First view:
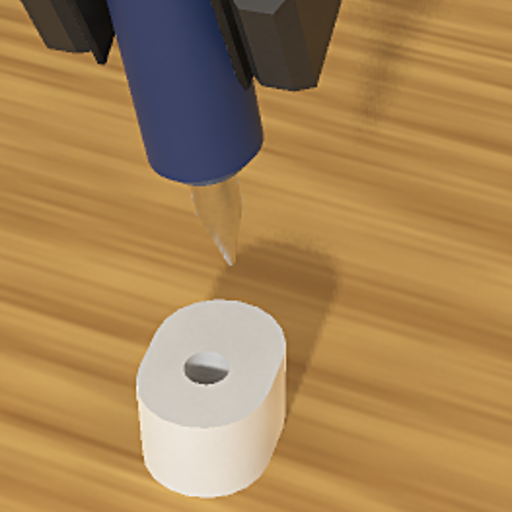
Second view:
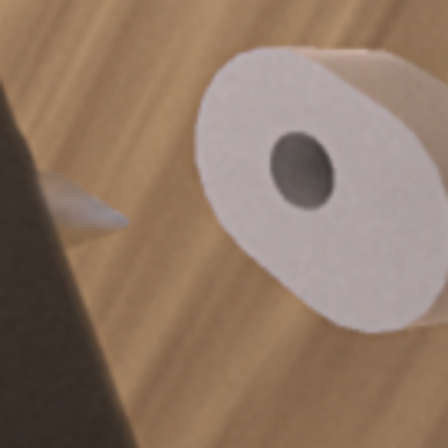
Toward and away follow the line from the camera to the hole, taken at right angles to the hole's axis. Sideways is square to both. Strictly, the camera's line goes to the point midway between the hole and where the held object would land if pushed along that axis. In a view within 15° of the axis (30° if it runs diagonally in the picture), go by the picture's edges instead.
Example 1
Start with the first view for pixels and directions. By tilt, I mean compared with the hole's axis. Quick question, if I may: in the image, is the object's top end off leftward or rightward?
It is off 9° leftward.

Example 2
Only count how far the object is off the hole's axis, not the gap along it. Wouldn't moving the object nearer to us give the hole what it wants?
No

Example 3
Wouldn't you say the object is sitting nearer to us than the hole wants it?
Yes

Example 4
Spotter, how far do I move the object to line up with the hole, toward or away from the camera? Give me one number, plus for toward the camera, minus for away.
-1.2 mm

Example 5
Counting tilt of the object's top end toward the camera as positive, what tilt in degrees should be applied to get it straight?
2°

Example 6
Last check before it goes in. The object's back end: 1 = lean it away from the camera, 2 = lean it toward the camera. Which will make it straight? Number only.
2

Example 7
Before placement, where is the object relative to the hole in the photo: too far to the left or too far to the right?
It's too far to the right.
